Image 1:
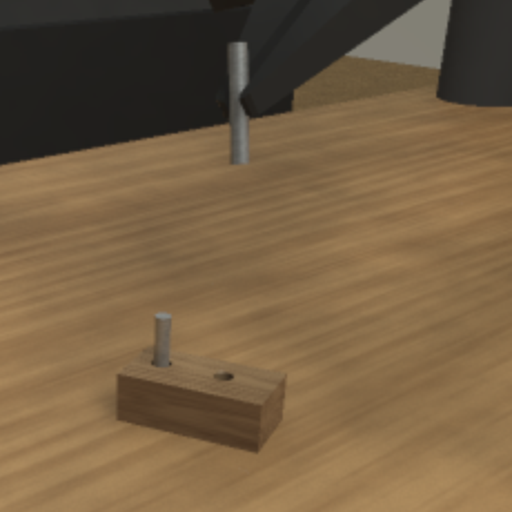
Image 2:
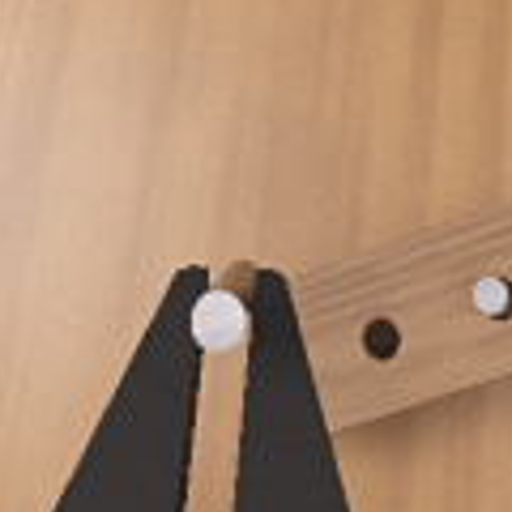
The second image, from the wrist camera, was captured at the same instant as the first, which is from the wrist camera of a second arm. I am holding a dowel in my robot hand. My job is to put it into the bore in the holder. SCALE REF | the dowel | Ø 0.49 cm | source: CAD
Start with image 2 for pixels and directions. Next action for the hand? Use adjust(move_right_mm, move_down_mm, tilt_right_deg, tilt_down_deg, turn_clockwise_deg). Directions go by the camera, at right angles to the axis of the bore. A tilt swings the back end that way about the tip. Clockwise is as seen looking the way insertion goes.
adjust(4.6, 5.6, -13, -9, 0)
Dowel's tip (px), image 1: (240, 164)
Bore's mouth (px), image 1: (223, 375)
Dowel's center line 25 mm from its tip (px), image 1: (238, 63)
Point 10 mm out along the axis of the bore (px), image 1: (225, 344)
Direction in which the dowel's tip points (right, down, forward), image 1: [0.05, 0.97, 0.23]
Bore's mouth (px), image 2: (381, 339)
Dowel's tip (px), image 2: (240, 282)
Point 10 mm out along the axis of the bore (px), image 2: (369, 338)
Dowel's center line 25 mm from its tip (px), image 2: (222, 313)
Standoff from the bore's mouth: 64 mm
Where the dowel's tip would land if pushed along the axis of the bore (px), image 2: (353, 300)
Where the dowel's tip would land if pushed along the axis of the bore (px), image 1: (224, 386)
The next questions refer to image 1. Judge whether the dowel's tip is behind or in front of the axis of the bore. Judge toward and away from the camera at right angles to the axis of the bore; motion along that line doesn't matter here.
In front
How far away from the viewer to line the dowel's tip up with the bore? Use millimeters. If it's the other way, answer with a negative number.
7
